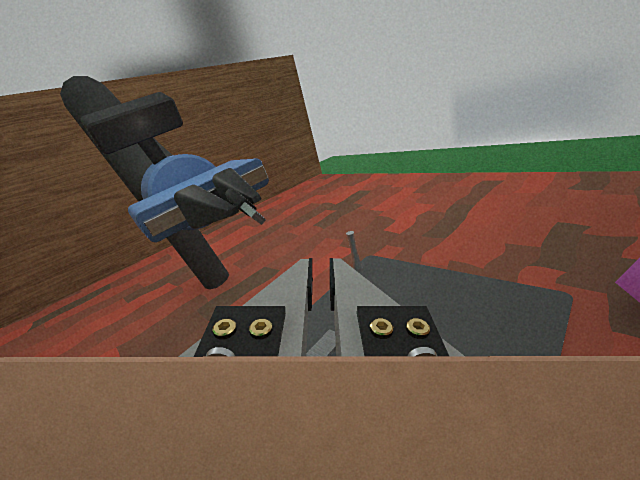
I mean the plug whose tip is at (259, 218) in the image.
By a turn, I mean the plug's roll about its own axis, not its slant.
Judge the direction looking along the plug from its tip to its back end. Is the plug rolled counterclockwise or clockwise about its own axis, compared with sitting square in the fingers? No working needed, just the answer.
Counterclockwise
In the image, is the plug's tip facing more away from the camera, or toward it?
Toward
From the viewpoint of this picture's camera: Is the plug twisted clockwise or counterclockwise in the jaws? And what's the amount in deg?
Counterclockwise, 29 degrees
